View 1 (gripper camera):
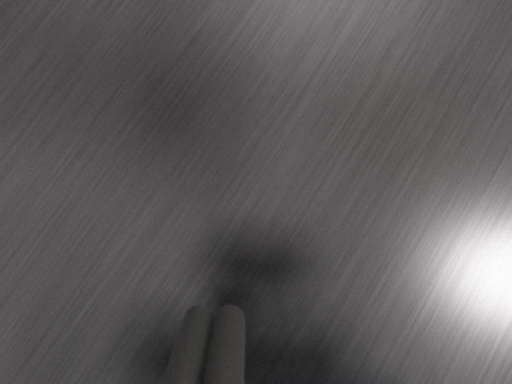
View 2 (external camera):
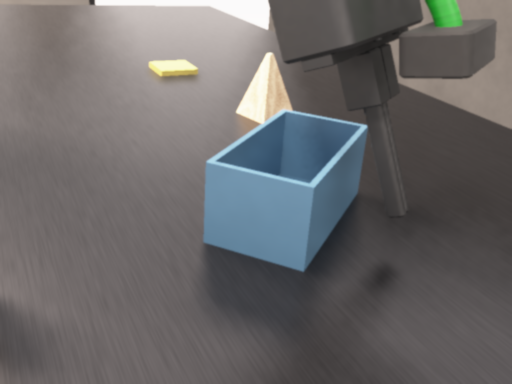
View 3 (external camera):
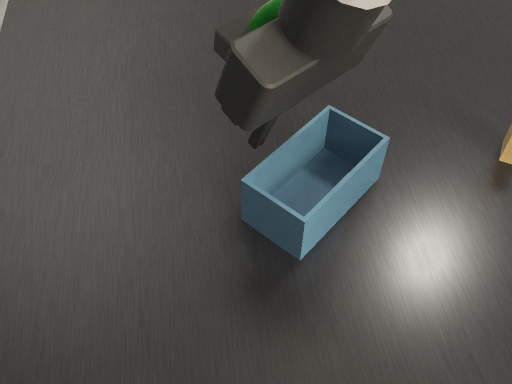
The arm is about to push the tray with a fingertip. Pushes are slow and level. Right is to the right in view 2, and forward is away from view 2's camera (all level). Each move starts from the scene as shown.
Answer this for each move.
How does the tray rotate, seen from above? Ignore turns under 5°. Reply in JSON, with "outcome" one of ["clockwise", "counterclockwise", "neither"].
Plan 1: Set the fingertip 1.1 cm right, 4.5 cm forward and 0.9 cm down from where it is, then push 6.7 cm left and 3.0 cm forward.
{"outcome": "counterclockwise"}
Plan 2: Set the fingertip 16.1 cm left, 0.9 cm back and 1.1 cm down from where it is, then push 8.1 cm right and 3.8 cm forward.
{"outcome": "counterclockwise"}
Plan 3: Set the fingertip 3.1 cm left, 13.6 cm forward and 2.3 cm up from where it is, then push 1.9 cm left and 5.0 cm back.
{"outcome": "neither"}
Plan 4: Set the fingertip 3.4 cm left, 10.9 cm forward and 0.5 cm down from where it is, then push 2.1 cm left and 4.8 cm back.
{"outcome": "neither"}
